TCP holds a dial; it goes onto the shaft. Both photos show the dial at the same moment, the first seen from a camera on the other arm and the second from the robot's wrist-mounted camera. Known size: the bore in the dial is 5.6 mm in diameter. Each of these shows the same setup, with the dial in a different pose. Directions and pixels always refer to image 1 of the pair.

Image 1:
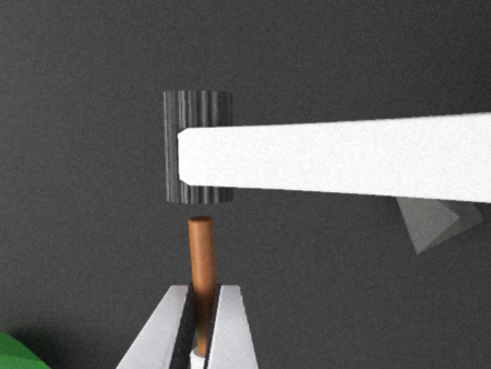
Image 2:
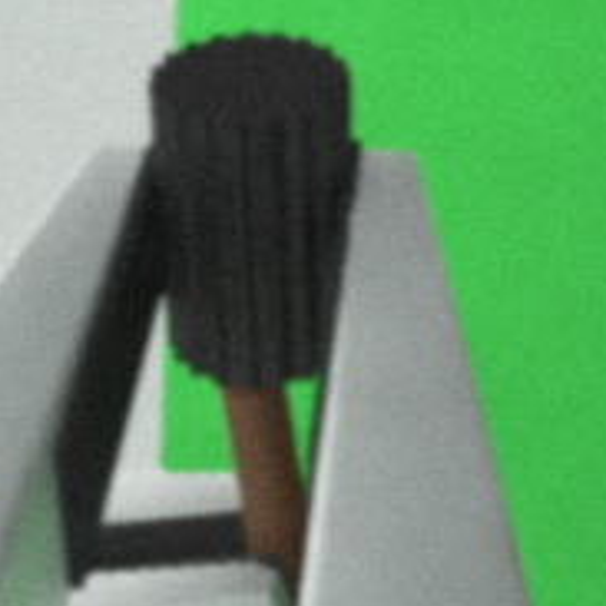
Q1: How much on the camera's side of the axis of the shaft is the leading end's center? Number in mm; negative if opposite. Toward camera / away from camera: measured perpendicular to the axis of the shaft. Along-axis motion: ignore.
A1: -1

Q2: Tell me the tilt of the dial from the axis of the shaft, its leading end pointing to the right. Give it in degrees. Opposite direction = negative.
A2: -3

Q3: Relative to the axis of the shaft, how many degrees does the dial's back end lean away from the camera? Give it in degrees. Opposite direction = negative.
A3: 7

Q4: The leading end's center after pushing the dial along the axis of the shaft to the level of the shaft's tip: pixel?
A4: (201,216)

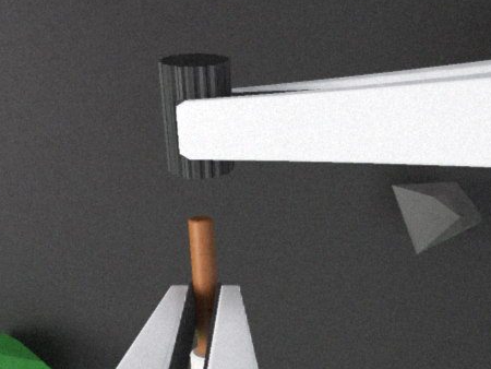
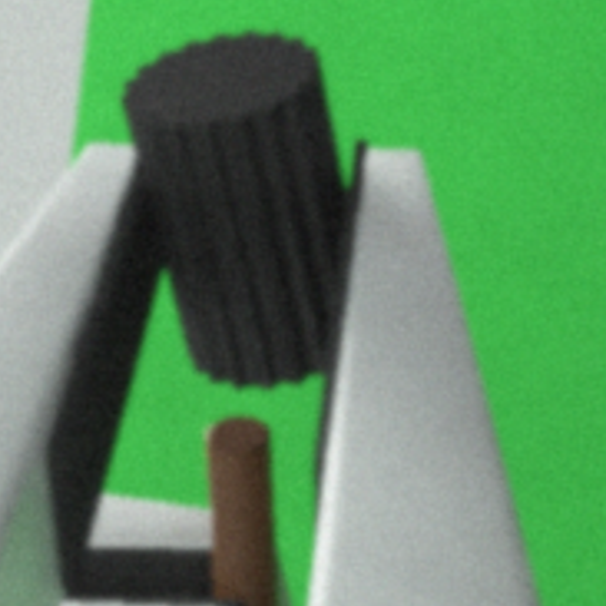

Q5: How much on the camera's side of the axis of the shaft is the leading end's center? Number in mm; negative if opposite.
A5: -4

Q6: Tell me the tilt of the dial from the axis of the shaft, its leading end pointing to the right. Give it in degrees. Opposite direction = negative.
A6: 0

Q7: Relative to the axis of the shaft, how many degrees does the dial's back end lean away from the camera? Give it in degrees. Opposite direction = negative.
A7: -9

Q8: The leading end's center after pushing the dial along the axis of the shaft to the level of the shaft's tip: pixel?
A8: (204,213)
